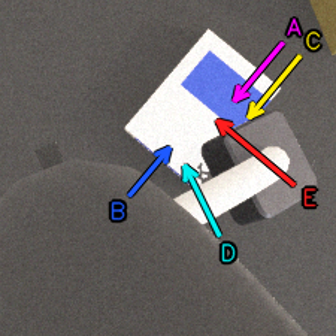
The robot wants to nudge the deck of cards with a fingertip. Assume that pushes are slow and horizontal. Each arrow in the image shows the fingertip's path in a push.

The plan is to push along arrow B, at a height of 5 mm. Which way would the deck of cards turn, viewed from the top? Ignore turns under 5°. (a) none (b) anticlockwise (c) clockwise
a

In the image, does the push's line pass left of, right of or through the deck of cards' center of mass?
Through it

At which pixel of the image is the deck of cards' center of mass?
(201, 109)
